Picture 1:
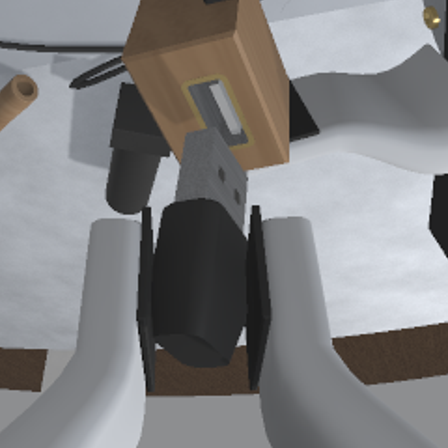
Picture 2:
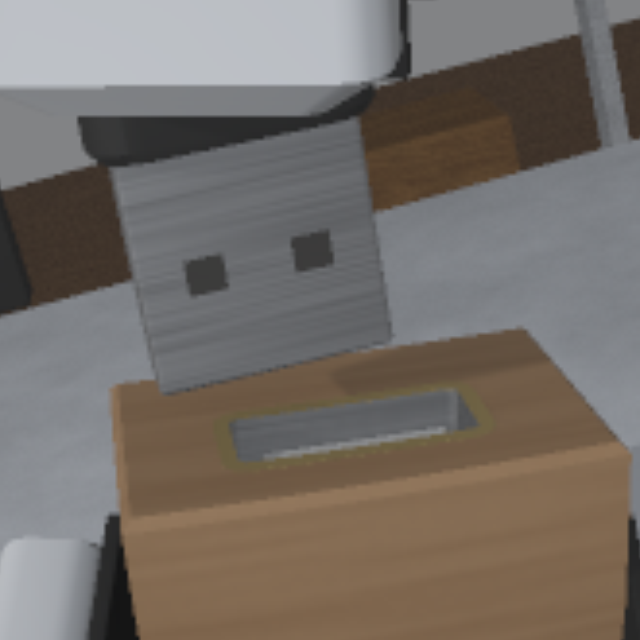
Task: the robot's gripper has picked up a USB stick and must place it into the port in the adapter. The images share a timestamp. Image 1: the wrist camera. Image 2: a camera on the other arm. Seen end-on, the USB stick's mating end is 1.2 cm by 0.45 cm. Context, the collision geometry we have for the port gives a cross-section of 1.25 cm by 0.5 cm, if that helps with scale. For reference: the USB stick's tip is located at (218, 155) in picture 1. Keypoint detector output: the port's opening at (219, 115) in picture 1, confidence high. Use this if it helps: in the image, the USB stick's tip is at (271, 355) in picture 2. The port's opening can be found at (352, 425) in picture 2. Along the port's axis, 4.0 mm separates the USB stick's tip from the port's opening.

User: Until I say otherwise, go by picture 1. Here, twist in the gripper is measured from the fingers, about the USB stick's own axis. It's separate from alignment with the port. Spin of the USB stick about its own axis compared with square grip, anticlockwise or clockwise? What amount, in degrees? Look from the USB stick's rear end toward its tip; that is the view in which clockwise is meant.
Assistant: 25° anticlockwise
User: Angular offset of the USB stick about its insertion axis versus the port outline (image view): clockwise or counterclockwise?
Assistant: counterclockwise
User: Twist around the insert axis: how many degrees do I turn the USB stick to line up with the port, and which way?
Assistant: 3°, clockwise
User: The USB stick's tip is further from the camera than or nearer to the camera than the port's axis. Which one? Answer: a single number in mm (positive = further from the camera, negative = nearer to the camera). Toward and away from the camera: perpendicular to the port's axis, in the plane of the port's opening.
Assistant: 3.9
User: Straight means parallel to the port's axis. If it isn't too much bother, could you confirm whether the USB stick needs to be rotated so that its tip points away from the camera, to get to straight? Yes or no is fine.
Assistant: Yes
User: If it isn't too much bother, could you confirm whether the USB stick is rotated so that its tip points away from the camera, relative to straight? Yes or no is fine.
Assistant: No
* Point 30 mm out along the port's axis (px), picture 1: (195, 301)
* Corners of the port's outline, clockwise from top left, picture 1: (186, 86), (220, 78), (249, 142), (217, 148)
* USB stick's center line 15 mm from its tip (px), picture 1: (206, 248)
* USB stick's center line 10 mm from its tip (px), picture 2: (235, 167)
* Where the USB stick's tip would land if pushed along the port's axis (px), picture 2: (277, 425)
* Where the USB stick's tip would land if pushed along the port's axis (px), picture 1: (220, 135)
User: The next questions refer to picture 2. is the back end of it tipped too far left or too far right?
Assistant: left
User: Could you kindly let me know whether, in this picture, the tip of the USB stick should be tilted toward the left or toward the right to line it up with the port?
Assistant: The tip should be tilted toward the left.
